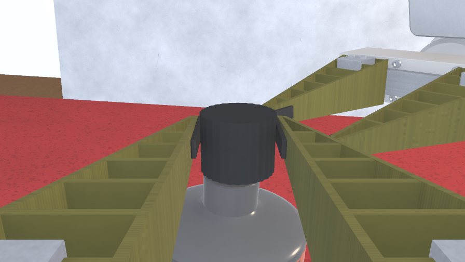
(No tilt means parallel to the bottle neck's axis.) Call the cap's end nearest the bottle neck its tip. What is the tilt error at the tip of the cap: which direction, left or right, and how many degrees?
Right, 3°
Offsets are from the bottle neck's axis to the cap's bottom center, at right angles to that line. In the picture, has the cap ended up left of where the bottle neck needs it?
No
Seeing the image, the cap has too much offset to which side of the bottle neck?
The right
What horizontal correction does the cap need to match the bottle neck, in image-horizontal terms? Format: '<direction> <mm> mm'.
left 2.0 mm
